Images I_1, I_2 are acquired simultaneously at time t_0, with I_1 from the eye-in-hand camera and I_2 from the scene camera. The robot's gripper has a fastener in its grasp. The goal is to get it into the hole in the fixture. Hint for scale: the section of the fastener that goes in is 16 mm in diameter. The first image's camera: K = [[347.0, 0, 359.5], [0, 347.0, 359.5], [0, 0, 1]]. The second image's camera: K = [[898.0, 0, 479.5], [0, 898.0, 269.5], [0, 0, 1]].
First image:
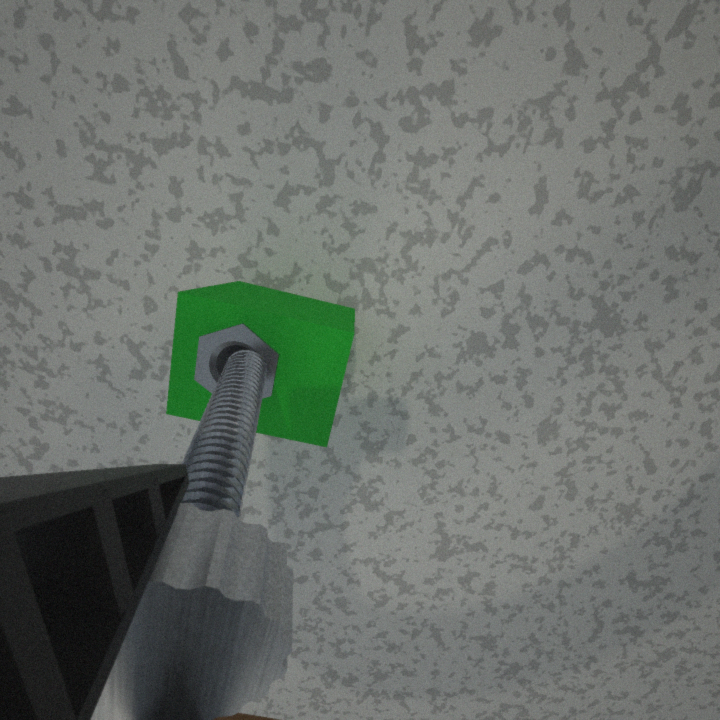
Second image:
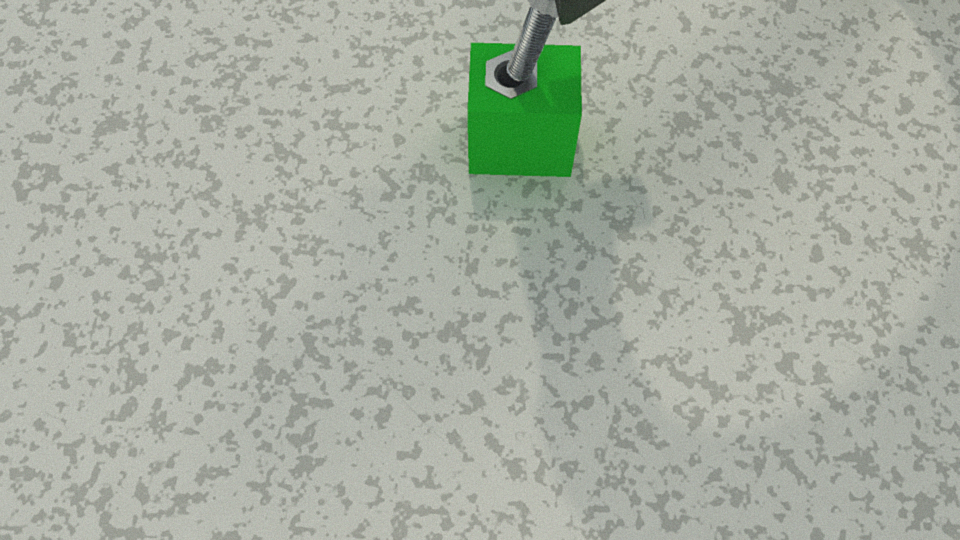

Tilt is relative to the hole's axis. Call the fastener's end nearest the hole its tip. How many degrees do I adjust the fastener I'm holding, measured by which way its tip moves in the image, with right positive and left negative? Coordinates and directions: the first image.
8°
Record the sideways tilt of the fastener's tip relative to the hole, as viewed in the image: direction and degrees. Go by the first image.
Left, 8°
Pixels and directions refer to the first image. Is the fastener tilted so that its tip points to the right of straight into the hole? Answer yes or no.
no
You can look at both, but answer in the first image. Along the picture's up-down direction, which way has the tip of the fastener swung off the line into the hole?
Upward
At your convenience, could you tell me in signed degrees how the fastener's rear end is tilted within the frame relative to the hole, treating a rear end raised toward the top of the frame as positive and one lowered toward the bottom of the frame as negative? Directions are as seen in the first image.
-9°
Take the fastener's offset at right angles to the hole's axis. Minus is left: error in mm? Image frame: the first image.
4.9 mm
